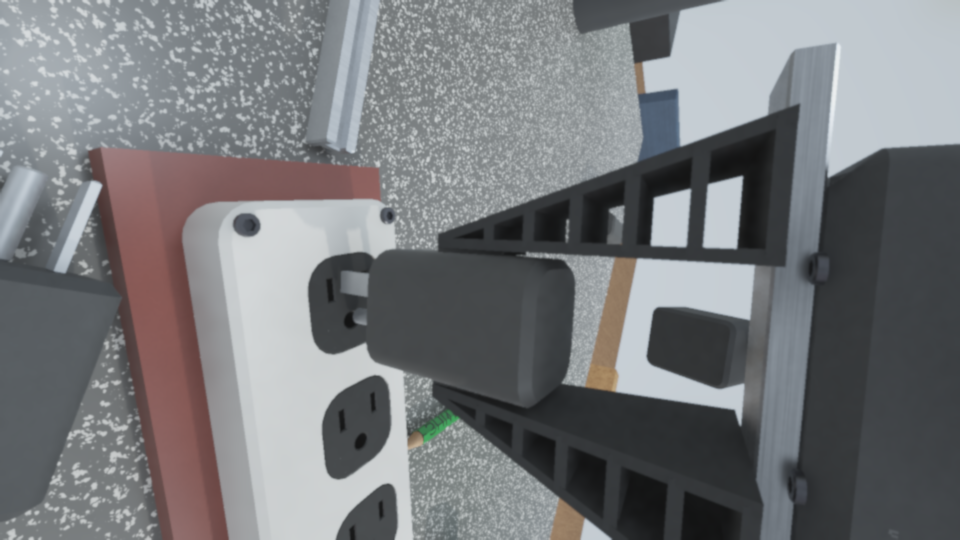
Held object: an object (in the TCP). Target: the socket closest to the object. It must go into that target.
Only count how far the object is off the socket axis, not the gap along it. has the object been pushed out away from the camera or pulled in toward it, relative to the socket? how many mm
pushed out away from the camera, 1 mm
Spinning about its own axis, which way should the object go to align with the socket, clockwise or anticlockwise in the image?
It should go anticlockwise.
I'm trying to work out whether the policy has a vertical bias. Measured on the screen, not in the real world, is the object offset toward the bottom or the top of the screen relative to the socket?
Top
